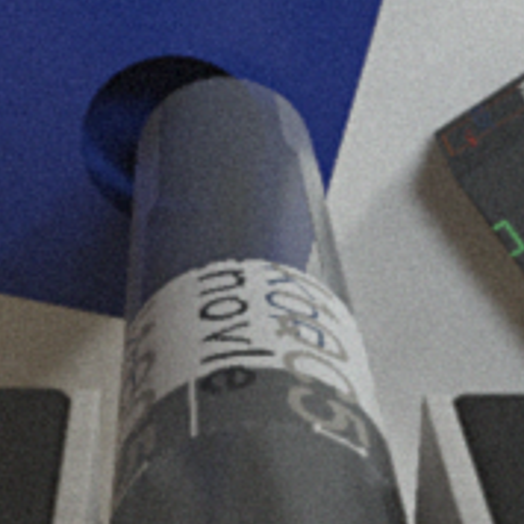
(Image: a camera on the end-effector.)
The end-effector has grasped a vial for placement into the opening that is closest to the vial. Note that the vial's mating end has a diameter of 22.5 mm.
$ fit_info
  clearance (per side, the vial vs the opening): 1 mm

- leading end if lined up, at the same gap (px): [172, 155]
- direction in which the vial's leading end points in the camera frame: [0.00, -0.28, 0.96]
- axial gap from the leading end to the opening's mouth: 4 mm
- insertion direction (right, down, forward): [0.00, -0.28, 0.96]
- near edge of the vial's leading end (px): [222, 83]
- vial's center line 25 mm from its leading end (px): [232, 248]
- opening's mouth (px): [173, 142]
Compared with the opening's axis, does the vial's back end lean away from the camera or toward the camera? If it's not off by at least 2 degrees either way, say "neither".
neither
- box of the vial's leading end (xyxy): [146, 84, 302, 228]
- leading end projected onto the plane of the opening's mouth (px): [223, 145]
